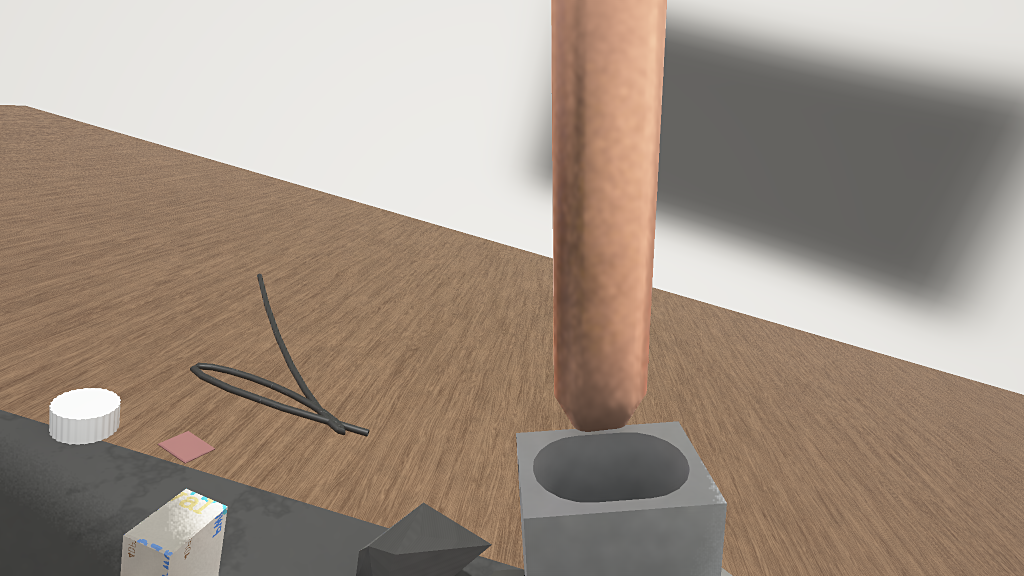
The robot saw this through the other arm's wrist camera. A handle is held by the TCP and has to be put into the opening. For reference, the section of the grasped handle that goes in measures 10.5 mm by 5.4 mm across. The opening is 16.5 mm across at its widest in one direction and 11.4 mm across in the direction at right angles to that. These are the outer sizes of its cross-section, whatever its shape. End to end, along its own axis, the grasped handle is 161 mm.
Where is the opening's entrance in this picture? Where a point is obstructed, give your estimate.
(610, 464)

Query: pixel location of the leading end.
(599, 422)

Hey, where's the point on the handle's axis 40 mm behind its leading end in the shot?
(608, 42)

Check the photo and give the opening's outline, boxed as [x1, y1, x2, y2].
[533, 432, 688, 502]

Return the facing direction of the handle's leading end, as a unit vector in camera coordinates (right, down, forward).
[0.03, 0.95, 0.32]

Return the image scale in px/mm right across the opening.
9.5

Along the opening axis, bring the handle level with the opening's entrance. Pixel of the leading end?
(599, 437)

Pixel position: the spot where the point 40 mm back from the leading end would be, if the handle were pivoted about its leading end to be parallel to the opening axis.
(597, 42)

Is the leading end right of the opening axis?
No

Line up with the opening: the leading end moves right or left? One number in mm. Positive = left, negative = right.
-1.1

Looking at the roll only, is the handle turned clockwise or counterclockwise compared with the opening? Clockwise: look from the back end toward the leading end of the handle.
Counterclockwise

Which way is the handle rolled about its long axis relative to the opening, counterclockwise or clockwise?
Counterclockwise

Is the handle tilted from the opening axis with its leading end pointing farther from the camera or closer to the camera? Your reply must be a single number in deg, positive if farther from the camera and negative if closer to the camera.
-0.2

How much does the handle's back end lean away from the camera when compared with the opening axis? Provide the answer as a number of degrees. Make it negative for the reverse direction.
0.2

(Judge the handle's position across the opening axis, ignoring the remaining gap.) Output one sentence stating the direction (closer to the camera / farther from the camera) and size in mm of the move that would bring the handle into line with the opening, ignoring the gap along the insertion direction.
Move it 4.9 mm closer to the camera.
